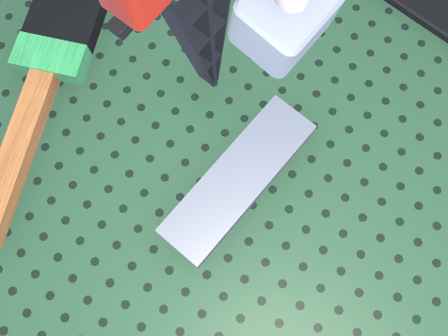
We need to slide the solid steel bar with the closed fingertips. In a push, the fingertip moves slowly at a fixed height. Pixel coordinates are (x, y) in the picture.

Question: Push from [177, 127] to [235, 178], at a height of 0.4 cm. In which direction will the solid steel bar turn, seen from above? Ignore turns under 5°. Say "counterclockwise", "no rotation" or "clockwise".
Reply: no rotation
